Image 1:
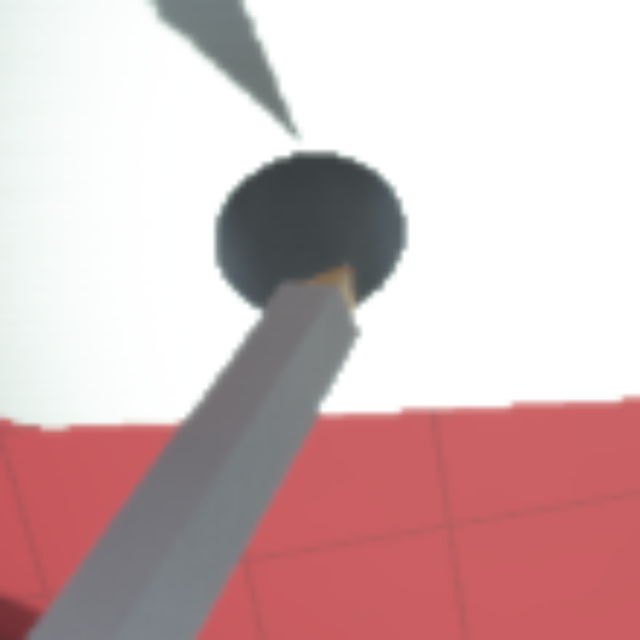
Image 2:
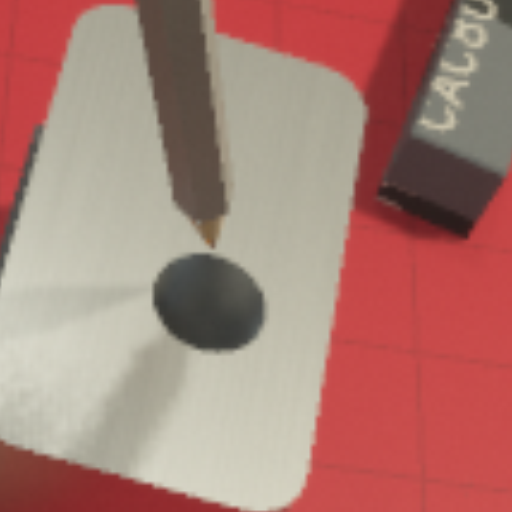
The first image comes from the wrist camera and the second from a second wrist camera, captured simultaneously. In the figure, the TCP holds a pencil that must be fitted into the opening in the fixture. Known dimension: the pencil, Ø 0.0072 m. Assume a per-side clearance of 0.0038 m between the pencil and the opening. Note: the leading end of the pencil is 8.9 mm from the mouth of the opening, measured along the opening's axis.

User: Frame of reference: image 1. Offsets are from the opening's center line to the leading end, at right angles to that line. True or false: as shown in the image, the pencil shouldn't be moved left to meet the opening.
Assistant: False

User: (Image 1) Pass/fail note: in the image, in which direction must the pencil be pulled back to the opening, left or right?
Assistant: Left

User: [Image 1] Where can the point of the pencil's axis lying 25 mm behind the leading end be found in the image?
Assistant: (277,379)

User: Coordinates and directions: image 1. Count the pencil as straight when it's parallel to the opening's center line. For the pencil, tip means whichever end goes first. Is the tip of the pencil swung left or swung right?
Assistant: It's swung right.

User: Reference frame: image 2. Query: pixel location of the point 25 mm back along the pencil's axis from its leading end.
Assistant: (198,157)

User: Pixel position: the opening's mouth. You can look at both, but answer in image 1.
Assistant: (309,238)

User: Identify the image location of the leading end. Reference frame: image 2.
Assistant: (212,246)

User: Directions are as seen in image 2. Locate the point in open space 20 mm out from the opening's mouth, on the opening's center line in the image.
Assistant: (252,210)

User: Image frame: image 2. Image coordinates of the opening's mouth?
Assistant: (209,302)

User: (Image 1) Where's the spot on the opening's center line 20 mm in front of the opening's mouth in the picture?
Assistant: (335,385)

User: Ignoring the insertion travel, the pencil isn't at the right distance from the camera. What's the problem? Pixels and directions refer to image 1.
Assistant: It's too close to the camera.

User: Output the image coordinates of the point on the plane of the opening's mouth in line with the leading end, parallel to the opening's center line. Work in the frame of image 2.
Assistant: (194,285)

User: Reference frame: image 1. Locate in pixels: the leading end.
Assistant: (346,270)

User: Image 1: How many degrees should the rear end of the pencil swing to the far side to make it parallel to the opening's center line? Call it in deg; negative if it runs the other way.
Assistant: 18

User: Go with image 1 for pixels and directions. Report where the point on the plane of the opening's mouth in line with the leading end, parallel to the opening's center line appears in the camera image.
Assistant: (334,209)

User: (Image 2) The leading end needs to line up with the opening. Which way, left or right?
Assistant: Right

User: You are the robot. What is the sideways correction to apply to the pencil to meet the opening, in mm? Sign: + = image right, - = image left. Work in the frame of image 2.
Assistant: +2.6 mm
